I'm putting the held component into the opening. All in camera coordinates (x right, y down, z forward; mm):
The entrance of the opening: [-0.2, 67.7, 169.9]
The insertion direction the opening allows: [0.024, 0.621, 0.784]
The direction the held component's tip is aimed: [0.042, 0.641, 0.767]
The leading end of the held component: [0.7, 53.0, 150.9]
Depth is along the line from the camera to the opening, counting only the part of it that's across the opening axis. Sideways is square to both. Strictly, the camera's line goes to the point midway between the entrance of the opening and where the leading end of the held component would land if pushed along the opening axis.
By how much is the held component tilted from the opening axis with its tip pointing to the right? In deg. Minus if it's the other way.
1
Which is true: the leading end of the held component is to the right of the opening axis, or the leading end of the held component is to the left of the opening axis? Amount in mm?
Right, 1.4 mm
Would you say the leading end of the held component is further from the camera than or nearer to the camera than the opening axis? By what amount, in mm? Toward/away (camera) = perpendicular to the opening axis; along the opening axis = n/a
Nearer, 0.4 mm
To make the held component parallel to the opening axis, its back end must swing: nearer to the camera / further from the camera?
Nearer
